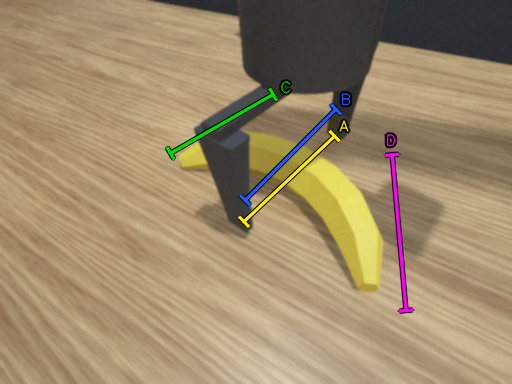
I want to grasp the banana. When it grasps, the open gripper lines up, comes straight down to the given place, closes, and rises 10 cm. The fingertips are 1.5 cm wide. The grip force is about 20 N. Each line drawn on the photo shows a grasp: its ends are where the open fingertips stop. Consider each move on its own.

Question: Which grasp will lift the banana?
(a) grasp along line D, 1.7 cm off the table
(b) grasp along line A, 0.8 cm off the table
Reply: (b)
